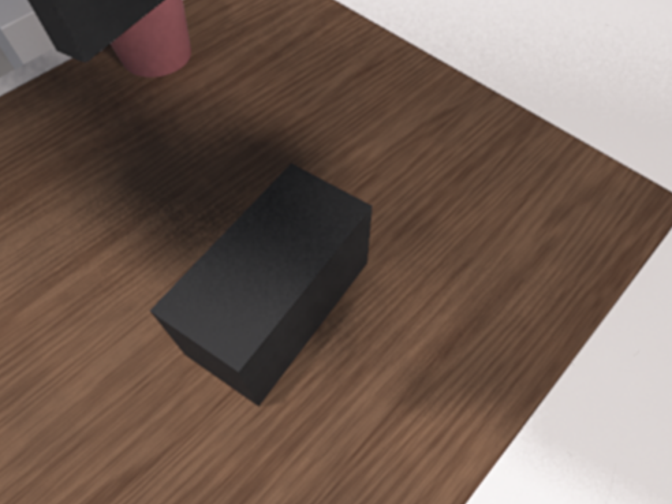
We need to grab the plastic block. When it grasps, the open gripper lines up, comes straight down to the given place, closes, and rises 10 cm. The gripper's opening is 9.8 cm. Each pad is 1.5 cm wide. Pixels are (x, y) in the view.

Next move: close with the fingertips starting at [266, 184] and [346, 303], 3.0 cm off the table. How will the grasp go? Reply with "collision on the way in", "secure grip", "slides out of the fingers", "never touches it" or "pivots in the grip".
pivots in the grip
